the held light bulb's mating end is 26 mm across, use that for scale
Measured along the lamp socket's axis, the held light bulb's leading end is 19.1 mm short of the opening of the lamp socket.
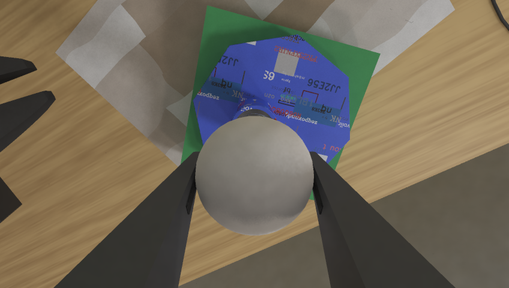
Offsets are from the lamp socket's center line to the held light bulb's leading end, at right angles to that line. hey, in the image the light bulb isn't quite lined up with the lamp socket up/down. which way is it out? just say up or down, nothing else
up
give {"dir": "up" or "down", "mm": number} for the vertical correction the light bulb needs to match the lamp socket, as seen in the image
{"dir": "down", "mm": 2.1}
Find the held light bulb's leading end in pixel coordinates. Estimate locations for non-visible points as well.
[254, 133]
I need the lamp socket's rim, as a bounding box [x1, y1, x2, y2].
[234, 109, 274, 147]
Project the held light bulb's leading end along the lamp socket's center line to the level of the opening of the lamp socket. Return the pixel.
[254, 125]
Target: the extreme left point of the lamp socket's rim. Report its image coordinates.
[234, 128]
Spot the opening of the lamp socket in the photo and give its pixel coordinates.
[254, 128]
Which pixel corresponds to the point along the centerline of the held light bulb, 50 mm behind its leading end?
[254, 169]
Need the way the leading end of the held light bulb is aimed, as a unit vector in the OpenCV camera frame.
[0.00, -0.32, 0.95]
